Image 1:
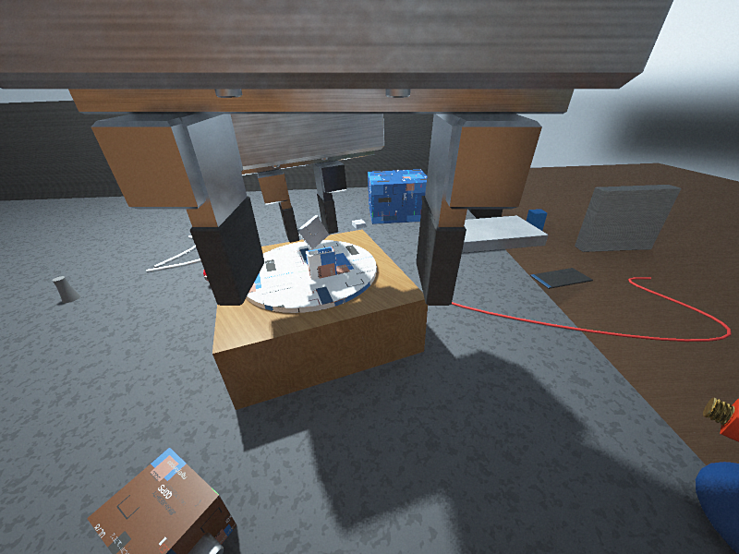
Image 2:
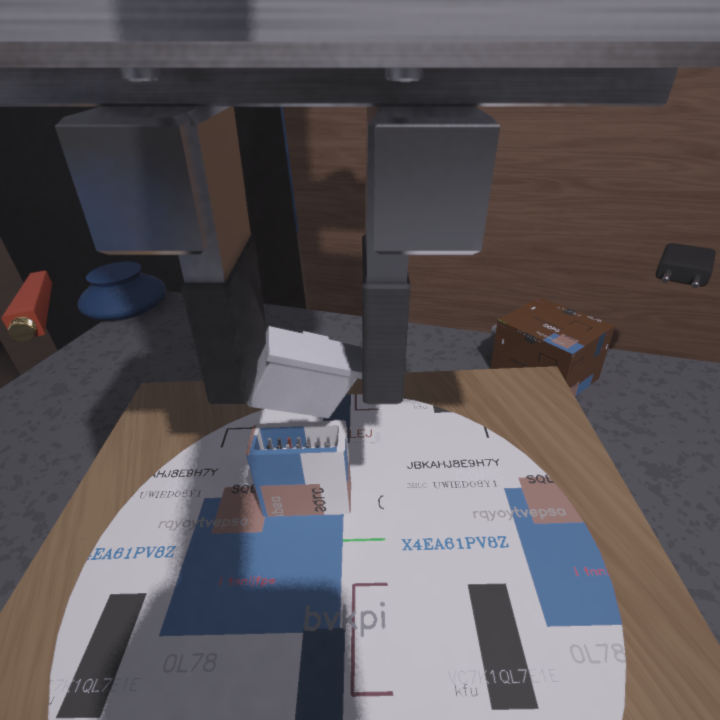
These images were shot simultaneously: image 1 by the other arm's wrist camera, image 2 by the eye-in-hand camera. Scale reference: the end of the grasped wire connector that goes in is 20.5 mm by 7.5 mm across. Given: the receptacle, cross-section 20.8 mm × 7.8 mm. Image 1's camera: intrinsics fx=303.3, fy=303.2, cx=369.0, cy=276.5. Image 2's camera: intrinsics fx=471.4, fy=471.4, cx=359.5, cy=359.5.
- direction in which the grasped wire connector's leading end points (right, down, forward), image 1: [0.53, 0.72, 0.44]
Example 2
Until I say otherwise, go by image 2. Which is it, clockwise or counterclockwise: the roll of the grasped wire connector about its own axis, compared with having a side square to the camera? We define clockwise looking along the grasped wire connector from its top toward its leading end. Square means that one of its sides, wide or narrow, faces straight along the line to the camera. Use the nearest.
counterclockwise
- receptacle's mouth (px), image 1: (320, 251)
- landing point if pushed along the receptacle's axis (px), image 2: (294, 431)
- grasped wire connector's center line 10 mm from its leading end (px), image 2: (303, 375)
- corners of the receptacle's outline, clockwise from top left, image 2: (258, 428), (339, 425), (338, 447), (253, 450)
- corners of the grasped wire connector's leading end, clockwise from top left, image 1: (310, 248), (327, 233), (330, 234), (312, 249)
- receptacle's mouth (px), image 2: (297, 437)
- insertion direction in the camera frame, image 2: [0.05, 0.82, 0.57]
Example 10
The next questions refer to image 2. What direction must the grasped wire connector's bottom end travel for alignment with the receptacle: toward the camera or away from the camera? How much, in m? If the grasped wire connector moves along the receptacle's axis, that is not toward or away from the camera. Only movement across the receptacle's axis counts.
0.0023 m toward
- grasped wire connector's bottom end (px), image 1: (320, 241)
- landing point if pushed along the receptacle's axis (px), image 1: (321, 252)
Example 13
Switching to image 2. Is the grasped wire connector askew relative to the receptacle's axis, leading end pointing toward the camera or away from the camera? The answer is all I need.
away
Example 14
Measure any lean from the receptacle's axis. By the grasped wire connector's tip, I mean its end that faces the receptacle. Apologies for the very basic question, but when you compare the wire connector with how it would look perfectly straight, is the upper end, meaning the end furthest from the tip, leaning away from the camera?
No
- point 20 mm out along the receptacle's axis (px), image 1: (317, 230)
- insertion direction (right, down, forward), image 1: [0.03, 0.86, 0.51]
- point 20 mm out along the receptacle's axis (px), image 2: (286, 373)
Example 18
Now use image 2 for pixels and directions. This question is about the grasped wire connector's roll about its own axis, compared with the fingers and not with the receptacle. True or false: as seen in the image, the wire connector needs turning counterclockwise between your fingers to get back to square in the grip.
False
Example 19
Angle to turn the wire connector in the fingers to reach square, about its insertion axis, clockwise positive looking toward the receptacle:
+9°
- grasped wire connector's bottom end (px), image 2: (289, 400)
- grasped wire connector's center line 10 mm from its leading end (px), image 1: (313, 232)
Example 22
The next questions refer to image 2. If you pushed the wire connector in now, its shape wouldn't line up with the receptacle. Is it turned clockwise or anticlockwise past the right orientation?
It's turned anticlockwise past it.
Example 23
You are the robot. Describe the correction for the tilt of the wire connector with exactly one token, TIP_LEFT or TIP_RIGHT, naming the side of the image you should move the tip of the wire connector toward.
TIP_RIGHT
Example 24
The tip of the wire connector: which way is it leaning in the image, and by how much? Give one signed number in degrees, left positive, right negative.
25°
